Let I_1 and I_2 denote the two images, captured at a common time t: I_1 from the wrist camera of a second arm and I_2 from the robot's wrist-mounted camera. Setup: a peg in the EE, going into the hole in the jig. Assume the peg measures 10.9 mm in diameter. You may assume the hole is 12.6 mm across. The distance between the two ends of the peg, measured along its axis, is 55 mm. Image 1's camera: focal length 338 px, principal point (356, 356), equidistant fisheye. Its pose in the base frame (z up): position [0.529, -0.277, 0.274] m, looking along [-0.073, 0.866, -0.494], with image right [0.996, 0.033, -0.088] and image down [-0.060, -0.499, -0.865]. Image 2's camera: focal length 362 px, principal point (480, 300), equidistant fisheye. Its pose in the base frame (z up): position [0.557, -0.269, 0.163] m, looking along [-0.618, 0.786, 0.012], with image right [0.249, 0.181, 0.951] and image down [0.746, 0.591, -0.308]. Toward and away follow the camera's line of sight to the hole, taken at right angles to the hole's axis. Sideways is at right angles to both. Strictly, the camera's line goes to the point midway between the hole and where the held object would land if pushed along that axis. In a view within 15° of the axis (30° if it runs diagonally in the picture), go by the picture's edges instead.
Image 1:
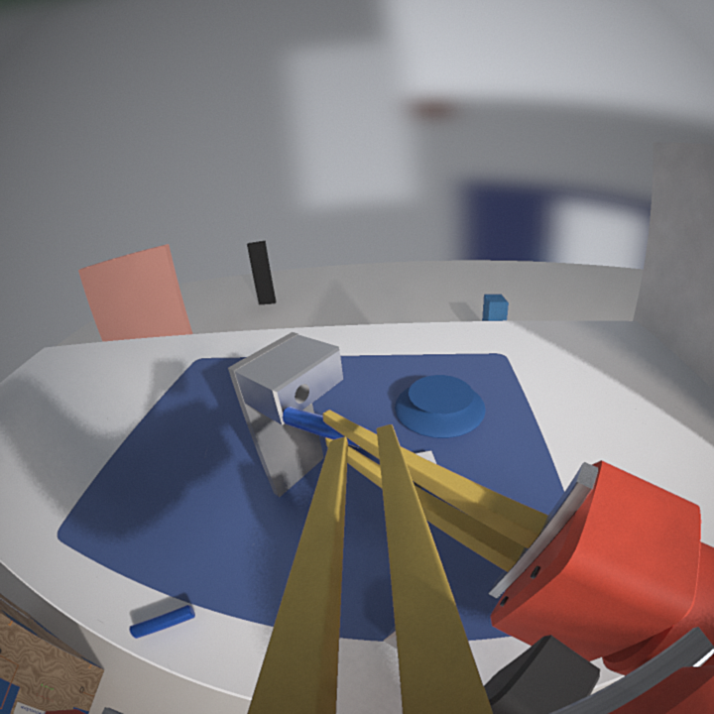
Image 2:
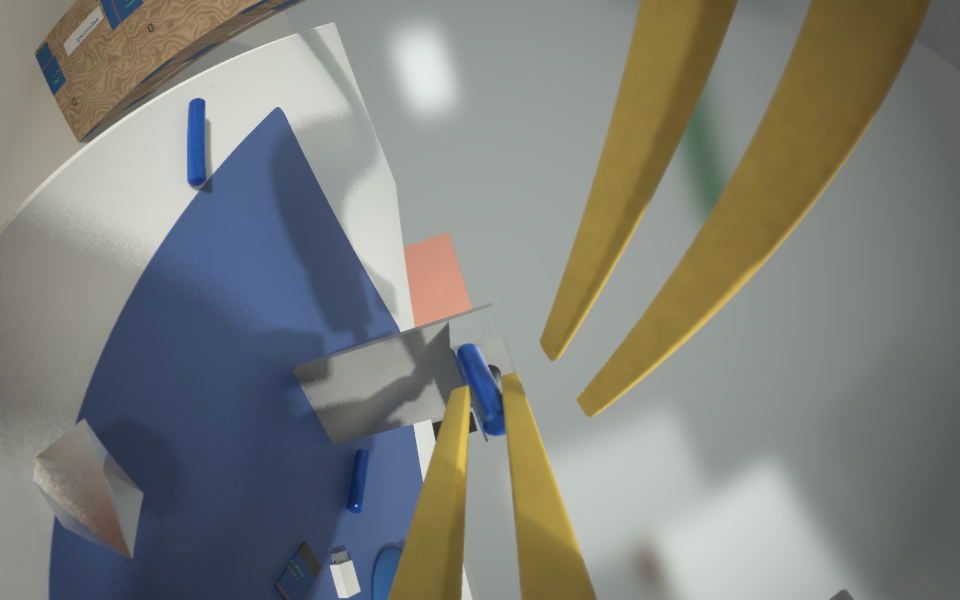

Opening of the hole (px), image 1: (302, 393)
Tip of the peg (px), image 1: (287, 415)
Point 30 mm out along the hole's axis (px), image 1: (339, 410)
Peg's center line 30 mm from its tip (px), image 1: (326, 427)
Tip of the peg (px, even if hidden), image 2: (467, 352)
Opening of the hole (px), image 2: (488, 376)
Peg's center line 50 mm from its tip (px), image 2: (495, 416)
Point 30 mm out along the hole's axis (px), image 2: (496, 409)
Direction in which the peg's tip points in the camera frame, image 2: [-0.22, -0.30, 0.93]
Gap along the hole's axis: 0.18 cm
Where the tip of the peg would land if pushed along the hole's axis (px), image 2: (467, 351)
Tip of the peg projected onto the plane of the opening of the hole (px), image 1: (285, 414)
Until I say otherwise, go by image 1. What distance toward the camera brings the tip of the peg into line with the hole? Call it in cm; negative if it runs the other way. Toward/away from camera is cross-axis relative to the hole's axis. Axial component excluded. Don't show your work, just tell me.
-0.56
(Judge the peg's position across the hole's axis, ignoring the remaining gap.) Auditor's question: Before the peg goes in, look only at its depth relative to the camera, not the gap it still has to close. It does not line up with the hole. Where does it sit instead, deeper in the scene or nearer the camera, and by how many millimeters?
Nearer the camera, 5.6 mm
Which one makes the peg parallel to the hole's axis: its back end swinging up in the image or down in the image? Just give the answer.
Down
